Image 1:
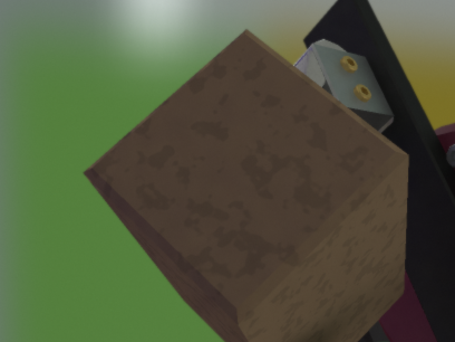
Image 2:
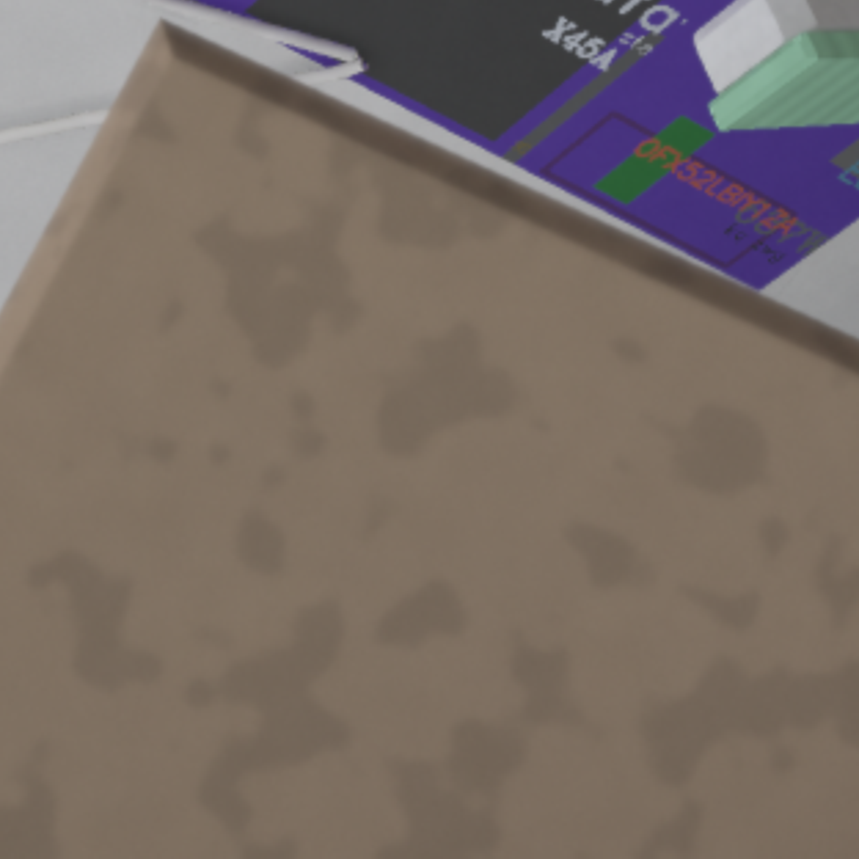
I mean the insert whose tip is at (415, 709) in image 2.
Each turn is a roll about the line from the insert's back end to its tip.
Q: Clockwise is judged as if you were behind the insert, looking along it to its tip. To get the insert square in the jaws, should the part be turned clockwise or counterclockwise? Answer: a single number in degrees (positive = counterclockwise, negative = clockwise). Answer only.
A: 26

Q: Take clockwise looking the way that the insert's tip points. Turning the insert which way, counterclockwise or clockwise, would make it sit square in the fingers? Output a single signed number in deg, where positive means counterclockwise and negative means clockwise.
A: 26

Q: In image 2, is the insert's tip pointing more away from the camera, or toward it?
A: away
